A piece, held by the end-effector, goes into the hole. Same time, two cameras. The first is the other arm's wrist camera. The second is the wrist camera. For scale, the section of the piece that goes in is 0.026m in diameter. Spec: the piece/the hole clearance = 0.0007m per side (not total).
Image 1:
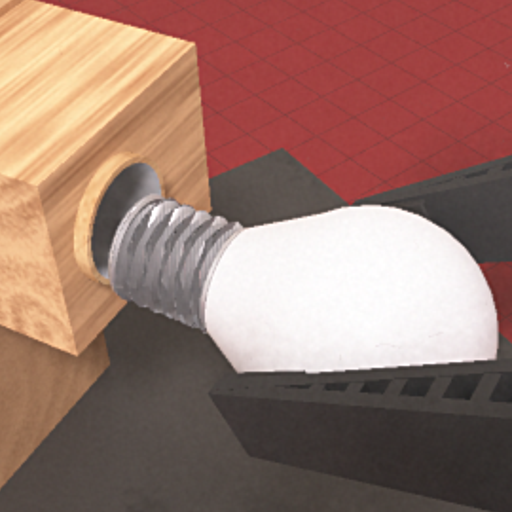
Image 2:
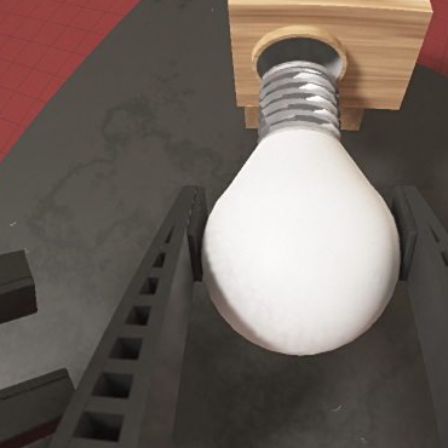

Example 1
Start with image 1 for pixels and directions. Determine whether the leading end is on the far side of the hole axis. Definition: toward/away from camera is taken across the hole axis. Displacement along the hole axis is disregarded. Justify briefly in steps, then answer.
Image 1: leading end at (138, 245), hole at (127, 221)
Image 2: leading end at (298, 84), hole at (299, 66)
Let g be the gap along the axis, d the offset away from image 1's camera, and s the offset downward in image 1
s ≈ 4.3 mm
In image 1 it looks 4.0 mm out along the axis: 0.86 g + 0.5 d - 0.01 s = 4.0
In image 2 it looks -0.3 mm across the axis (right is positive): 0.63 d - 0.78 s = -0.3
Solving: g = 1.9 mm, d = 4.8 mm
=> Yes
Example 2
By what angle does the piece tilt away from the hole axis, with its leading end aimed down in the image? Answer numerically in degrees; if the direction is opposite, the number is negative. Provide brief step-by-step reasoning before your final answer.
Leading end at (138, 245)
50 mm back along its center line: (332, 321)
If it were straight, that would be at (333, 314)
The difference has a component of 6.4 px down in the image
At about 4.7 px/mm, that's 6.4 / 4.7 = 1.4 mm
Its back end leans asin(1.4 / 50) = 2° that way, so its leading end points up in the image
=> -2
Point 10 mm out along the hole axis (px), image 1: (164, 234)
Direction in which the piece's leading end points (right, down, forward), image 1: [-0.87, -0.35, 0.34]
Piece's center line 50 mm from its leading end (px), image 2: (300, 227)
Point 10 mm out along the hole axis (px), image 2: (300, 91)
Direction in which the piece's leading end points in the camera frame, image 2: [0.01, -0.93, 0.38]
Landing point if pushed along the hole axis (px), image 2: (298, 79)
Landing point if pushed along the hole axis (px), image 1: (131, 243)
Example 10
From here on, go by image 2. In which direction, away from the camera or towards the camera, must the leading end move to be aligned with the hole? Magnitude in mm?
Towards, 6.5 mm
